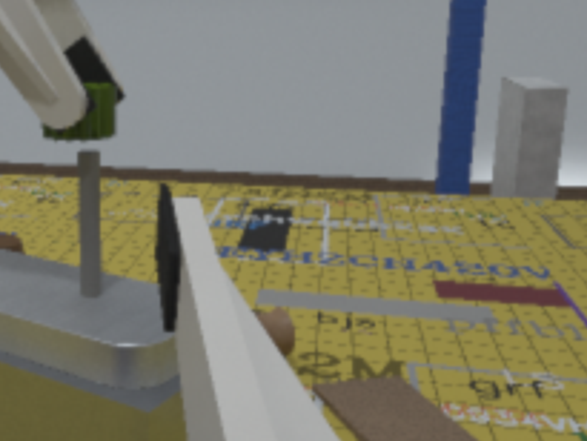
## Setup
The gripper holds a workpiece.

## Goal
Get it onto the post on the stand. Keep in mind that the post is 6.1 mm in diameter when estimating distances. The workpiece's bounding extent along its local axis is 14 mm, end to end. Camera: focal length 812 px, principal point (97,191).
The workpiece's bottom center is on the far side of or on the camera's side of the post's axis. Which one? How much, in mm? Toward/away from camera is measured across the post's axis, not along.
Can't tell exactly from this view: somewhere between 2.0 mm to the far side and 21.0 mm to the far side. I'd look again from closer, or from another side.
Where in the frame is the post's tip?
(88,152)
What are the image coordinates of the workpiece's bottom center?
(79,135)
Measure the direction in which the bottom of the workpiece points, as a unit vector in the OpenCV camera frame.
[0.03, 0.97, 0.22]
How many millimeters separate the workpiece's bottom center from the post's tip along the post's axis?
3.1 mm
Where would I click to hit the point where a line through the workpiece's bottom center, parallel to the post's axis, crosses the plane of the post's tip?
(79,146)
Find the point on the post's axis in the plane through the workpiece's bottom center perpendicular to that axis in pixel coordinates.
(88,140)
